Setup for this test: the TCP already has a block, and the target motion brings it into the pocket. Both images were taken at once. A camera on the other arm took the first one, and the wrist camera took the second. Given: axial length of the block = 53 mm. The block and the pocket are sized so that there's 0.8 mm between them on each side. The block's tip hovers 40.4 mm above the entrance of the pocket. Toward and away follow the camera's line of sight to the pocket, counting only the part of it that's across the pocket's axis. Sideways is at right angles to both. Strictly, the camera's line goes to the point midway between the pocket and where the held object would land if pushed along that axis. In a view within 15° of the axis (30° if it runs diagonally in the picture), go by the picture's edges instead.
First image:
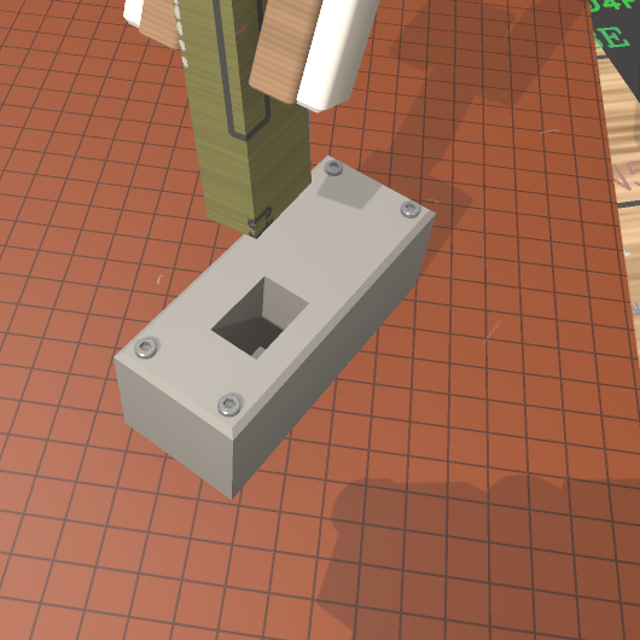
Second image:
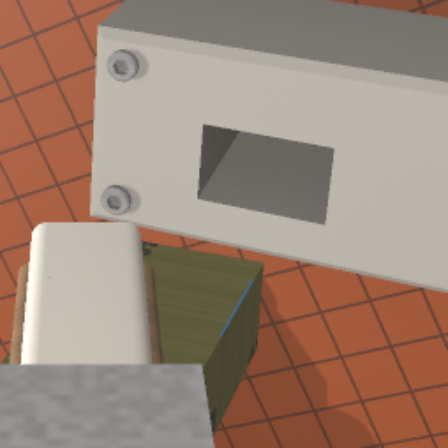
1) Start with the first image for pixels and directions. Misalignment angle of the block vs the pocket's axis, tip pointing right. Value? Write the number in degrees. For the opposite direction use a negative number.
7

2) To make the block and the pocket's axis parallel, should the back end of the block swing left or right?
right

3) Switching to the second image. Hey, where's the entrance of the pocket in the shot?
(263, 174)

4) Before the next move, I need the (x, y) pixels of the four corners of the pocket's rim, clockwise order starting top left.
(203, 123), (334, 148), (325, 225), (197, 199)

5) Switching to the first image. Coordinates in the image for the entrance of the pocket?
(260, 316)

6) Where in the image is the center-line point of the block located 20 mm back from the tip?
(252, 122)

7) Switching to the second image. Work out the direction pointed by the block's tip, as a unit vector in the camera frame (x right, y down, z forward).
[0.34, -0.19, 0.92]

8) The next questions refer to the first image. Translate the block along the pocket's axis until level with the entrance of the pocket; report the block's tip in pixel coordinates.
(254, 317)

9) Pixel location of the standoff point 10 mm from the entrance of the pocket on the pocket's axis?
(262, 291)

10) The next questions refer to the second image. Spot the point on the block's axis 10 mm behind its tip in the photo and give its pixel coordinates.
(167, 319)

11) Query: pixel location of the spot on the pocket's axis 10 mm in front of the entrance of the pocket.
(249, 200)

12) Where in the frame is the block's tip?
(188, 290)

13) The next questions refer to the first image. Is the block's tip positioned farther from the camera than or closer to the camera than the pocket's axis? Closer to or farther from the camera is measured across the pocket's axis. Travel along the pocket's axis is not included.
closer

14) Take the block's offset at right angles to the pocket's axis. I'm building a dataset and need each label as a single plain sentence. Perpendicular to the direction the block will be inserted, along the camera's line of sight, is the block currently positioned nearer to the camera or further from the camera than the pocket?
It is positioned nearer to the camera.

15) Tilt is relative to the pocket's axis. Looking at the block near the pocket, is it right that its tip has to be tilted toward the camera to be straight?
No

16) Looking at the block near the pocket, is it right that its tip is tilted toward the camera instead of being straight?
Yes

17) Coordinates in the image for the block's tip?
(260, 202)

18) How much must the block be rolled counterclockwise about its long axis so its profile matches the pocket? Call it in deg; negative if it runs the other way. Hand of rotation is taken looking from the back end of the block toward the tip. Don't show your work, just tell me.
-2

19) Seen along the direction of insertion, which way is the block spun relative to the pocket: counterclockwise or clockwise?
It's spun counterclockwise.

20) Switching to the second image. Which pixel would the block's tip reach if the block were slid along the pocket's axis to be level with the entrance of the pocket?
(256, 168)

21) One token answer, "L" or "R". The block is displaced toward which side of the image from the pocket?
L

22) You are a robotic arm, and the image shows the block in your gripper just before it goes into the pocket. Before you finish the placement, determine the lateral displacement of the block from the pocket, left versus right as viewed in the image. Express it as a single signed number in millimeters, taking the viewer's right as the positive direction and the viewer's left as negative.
-1.6 mm
